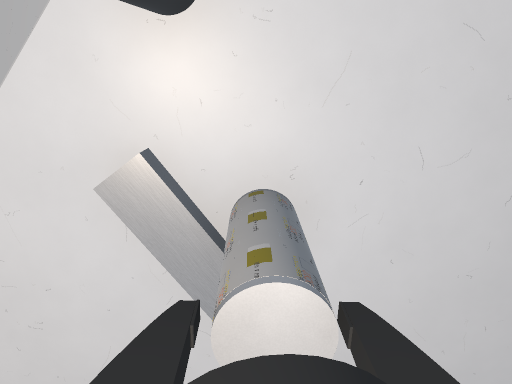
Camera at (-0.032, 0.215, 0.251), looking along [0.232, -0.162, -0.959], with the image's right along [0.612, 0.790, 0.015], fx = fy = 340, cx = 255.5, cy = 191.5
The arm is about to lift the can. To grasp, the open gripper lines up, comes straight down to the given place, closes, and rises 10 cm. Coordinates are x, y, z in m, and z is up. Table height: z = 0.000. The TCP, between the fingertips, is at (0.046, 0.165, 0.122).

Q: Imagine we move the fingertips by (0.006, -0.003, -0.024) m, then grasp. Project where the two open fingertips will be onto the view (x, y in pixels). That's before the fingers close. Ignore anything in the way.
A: (209, 291) and (327, 293)

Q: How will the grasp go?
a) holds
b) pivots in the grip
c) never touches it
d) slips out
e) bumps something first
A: a

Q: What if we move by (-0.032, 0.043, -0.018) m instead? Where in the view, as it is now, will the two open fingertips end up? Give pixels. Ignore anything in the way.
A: (232, 184) and (367, 186)

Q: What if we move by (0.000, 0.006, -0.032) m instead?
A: (217, 266) and (332, 267)

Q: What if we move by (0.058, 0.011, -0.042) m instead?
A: (287, 321) and (389, 322)

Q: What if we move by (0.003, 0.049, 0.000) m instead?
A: (294, 251) and (438, 253)

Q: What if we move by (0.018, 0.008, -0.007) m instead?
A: (240, 317) and (368, 319)

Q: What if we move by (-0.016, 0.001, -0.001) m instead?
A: (177, 282) and (318, 284)

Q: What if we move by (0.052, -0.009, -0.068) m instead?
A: (254, 306) and (344, 307)

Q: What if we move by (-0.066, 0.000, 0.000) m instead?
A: (91, 196) and (245, 199)
